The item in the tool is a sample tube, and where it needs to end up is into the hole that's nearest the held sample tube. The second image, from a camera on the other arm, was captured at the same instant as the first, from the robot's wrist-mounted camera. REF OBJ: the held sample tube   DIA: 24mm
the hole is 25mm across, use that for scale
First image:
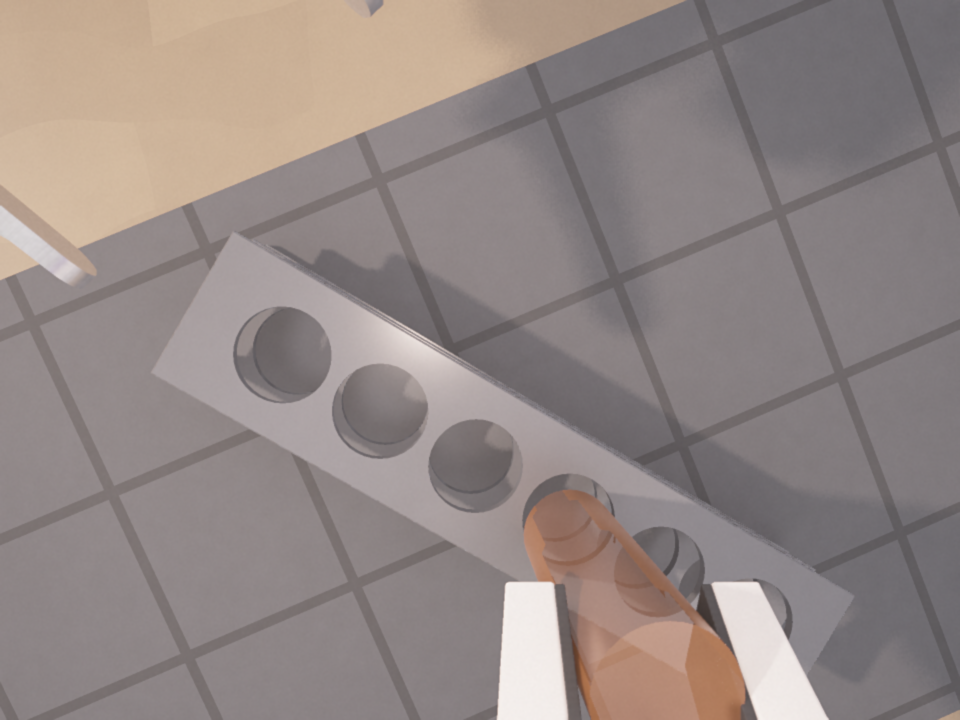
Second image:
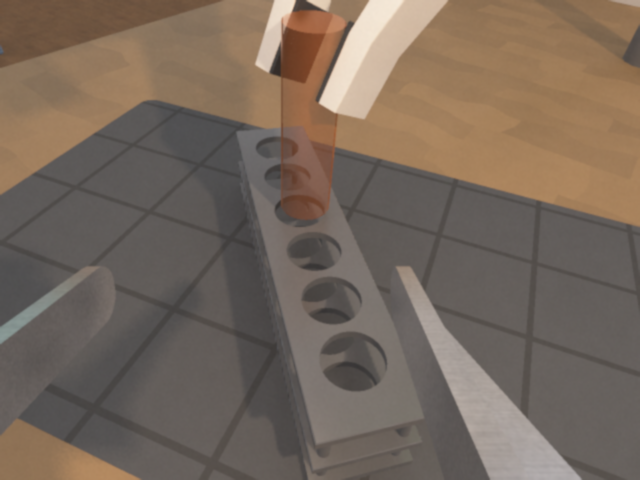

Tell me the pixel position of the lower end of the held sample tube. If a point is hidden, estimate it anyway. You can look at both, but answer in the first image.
(568, 533)
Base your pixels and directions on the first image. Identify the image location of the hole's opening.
(568, 519)
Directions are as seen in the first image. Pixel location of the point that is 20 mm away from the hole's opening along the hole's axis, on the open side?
(583, 542)
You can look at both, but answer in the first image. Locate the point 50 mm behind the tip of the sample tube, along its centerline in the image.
(611, 605)
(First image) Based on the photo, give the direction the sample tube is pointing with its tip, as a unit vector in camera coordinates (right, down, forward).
[-0.06, -0.06, 1.00]
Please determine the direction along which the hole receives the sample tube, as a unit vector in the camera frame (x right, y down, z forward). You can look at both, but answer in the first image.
[-0.06, -0.06, 1.00]
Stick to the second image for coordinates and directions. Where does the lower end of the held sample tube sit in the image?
(304, 205)
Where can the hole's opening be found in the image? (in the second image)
(299, 210)
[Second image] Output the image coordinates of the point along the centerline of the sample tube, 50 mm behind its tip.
(309, 114)
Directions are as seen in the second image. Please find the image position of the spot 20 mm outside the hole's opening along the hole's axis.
(300, 177)
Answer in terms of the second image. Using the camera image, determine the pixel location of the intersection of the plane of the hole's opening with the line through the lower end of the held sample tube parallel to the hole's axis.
(304, 207)
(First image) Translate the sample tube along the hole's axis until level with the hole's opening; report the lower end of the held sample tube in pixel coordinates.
(567, 531)
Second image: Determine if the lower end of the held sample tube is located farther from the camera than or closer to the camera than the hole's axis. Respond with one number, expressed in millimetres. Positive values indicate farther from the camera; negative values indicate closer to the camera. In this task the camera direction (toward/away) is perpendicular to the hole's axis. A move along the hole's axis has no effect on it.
+2
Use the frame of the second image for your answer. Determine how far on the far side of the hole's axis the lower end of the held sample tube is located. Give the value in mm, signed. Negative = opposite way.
+2
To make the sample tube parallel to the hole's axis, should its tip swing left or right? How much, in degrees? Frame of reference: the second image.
Right, 0.3°
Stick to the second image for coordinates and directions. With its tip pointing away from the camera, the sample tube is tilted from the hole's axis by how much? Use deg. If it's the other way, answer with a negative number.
+0.3
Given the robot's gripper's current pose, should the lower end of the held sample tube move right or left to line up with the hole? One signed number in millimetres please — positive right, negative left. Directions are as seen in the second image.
-3
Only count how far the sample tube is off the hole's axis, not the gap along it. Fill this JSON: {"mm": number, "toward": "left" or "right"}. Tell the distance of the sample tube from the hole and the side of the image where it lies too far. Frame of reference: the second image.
{"mm": 3, "toward": "right"}
